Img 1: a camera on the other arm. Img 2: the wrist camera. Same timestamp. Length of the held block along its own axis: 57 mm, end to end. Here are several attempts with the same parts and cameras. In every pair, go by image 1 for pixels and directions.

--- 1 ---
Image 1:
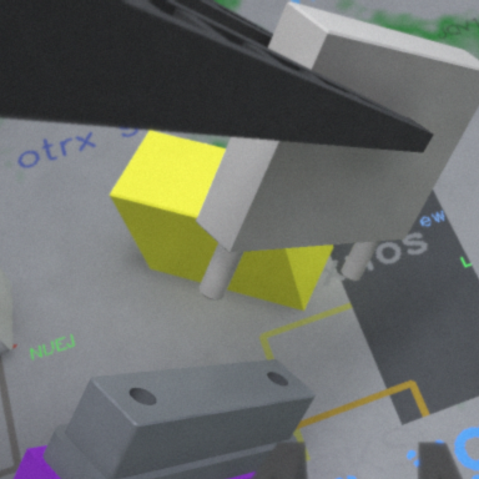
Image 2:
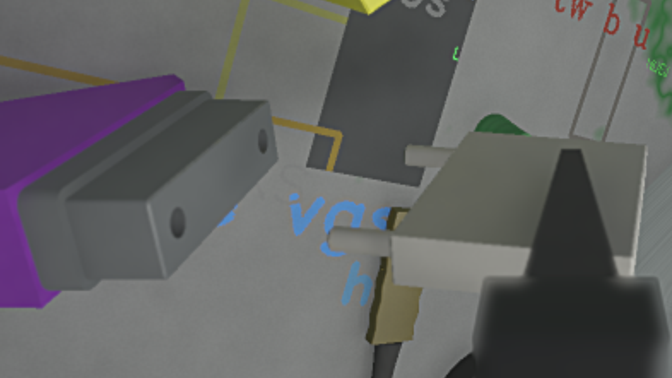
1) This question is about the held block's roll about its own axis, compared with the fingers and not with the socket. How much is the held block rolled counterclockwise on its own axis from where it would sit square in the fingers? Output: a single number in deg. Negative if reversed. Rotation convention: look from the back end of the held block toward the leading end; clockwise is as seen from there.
0
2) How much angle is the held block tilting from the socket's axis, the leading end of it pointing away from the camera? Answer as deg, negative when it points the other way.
+7
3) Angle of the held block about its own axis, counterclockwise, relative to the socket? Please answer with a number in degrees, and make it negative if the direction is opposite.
0
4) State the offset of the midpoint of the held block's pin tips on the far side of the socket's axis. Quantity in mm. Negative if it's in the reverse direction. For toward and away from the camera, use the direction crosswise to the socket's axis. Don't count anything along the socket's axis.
-1.8
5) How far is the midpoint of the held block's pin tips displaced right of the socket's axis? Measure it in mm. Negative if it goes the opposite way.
+2.7
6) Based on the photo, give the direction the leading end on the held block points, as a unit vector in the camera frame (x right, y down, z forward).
[-0.47, 0.76, 0.45]

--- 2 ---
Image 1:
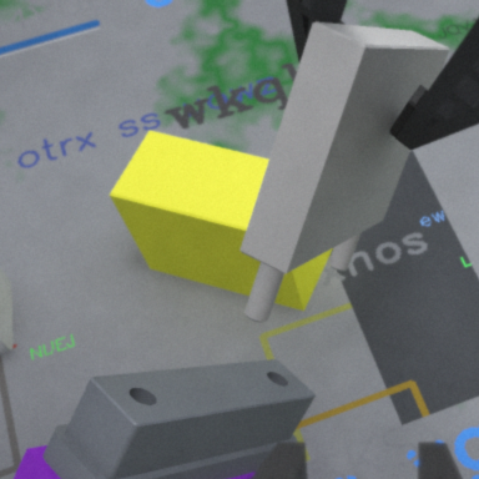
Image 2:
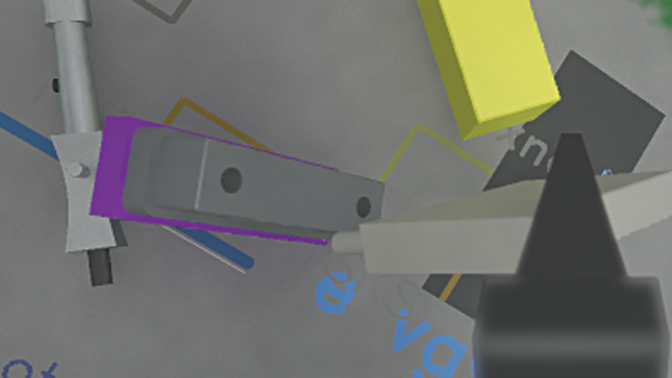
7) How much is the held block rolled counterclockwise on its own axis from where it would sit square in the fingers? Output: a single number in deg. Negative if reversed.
-11
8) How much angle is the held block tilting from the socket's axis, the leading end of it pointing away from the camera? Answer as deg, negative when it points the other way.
+3
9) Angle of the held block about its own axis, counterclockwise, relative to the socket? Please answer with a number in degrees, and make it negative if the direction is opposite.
+18
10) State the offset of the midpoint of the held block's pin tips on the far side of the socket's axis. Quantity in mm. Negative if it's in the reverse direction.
+1.7
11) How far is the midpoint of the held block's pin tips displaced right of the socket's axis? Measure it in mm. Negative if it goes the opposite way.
+6.0
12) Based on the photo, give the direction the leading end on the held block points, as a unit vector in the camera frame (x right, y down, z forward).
[-0.37, 0.83, 0.41]

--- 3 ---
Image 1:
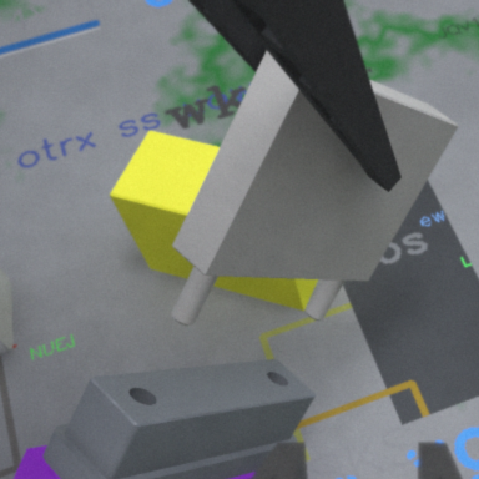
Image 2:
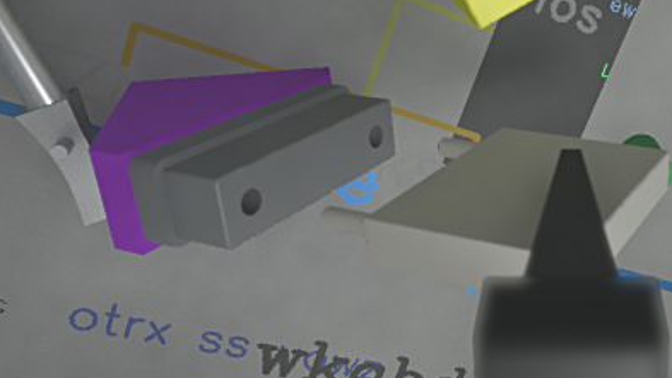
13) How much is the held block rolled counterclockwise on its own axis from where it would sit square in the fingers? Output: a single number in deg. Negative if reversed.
0
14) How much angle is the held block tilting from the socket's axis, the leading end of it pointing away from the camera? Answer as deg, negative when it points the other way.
0
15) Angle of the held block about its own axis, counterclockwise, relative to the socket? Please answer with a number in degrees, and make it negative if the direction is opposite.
0
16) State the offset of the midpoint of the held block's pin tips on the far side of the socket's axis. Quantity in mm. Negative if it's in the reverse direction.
0.0
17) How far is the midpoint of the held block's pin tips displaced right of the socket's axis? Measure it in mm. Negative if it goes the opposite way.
0.0
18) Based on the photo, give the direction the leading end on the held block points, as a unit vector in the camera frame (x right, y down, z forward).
[-0.51, 0.80, 0.34]

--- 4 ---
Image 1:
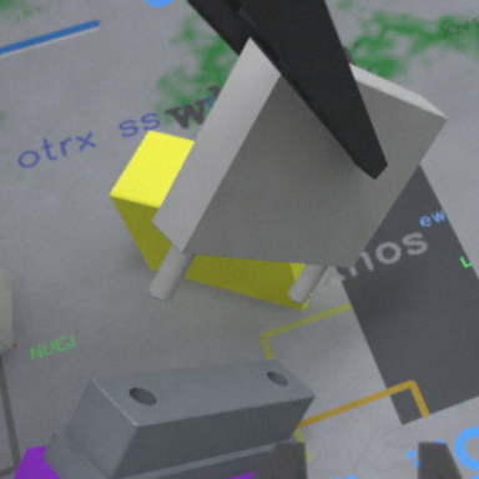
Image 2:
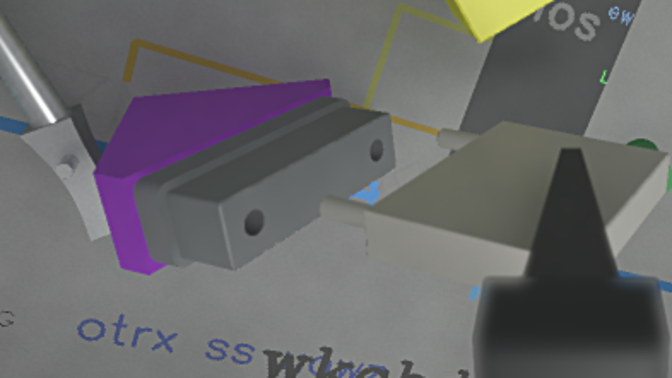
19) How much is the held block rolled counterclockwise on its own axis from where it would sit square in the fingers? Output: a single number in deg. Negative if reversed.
0
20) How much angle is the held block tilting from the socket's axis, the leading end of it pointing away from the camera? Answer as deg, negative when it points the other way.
+2
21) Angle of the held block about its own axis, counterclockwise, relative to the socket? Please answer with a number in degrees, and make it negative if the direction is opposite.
-1
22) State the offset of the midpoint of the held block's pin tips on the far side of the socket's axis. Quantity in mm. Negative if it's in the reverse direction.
+3.8
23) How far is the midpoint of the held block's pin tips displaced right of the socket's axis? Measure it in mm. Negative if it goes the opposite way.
-5.9
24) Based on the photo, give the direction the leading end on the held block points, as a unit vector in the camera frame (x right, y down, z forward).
[-0.55, 0.76, 0.35]
